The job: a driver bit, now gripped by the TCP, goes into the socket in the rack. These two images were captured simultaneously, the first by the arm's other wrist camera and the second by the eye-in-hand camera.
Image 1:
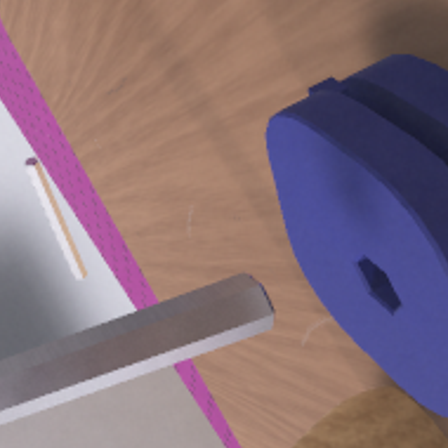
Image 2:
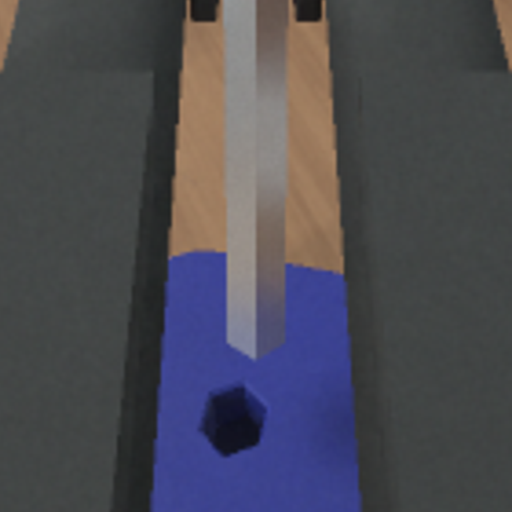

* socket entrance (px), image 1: x=376, y=283
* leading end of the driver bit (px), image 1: x=261, y=299
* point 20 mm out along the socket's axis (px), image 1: x=209, y=361
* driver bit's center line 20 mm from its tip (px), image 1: x=93, y=359
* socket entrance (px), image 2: x=234, y=417
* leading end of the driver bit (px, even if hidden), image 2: x=255, y=329
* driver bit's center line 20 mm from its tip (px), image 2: x=255, y=190
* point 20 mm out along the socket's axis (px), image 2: x=212, y=290
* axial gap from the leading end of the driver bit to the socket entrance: 12 mm
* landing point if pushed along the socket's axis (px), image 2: x=267, y=401
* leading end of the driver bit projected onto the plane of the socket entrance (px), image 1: x=359, y=252

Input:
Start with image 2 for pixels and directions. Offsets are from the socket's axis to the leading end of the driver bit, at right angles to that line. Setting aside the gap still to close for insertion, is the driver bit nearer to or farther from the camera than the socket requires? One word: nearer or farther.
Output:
farther

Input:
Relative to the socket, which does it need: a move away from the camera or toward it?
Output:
toward

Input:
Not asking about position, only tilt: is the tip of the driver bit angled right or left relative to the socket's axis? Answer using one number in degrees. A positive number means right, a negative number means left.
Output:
-6

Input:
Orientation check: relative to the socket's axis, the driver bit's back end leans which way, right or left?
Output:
right

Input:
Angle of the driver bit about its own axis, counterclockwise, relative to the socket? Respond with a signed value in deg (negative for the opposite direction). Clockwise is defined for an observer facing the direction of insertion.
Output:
15

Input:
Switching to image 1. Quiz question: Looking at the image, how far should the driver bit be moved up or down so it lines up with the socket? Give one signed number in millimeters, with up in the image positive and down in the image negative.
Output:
-4 mm

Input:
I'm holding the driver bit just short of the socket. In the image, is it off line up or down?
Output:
up
